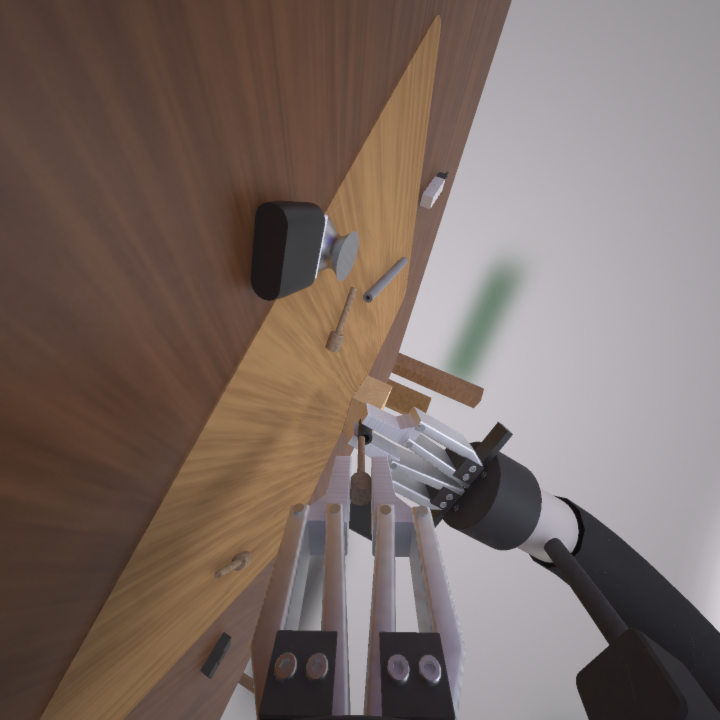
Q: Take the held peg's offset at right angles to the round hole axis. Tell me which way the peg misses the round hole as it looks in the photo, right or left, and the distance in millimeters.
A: Left, 2.1 millimeters

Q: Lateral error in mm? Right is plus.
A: -2.1 mm

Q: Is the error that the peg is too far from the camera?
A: No

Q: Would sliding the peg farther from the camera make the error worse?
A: No

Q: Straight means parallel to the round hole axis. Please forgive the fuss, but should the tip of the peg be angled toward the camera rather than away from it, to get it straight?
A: No

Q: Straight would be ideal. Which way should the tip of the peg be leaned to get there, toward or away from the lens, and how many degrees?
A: Away from the lens, 8.3°
